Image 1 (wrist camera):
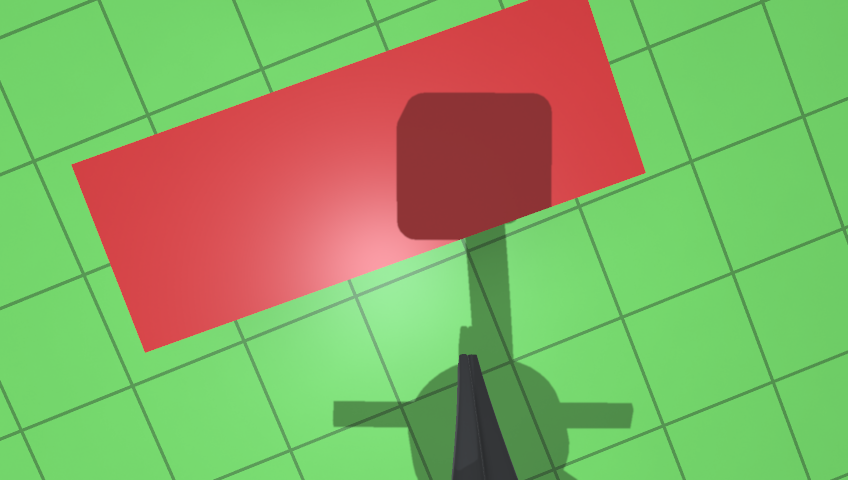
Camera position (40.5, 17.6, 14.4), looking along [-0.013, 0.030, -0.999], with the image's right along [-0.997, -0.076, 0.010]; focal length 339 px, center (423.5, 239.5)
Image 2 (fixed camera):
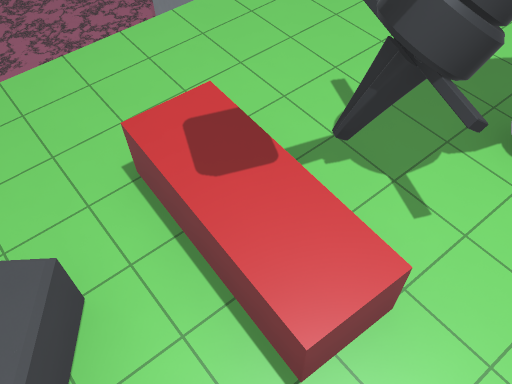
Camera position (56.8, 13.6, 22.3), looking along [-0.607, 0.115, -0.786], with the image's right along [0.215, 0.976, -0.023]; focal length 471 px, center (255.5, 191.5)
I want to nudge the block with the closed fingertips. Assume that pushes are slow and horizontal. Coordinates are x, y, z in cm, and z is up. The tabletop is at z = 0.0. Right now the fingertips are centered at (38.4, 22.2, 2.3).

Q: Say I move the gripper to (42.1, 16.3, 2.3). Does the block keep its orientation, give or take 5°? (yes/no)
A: yes
